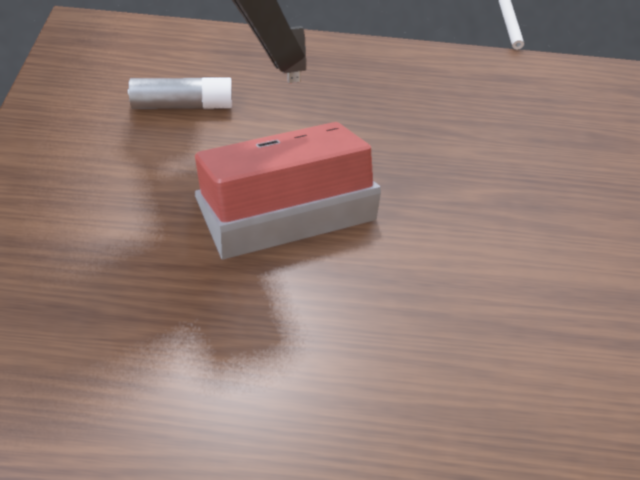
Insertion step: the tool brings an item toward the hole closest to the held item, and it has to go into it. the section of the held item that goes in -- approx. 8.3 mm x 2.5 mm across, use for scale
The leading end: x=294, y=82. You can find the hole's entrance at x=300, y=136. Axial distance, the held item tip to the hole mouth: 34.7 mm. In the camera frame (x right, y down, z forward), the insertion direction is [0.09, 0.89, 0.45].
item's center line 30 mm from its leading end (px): x=291, y=33
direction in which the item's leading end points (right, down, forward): [0.03, 0.89, 0.45]
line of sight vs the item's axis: 74°
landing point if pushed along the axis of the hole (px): x=299, y=135
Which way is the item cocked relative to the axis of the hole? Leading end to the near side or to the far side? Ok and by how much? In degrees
0°
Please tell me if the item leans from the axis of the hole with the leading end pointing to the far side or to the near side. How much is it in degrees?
0°
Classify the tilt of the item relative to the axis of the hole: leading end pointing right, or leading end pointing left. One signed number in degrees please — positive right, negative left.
-3
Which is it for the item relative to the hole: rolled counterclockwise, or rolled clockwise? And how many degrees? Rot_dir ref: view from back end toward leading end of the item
Can't tell exactly from this view: probably between 5° clockwise and 30° counterclockwise. I'd look again from closer, or from another side.
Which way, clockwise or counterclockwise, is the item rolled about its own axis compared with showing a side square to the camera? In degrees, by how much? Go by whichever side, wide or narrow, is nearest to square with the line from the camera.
Hard to tell from this view: somewhere between 5° clockwise and 30° counterclockwise. I'd look again from closer, or from another side.
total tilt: 3°
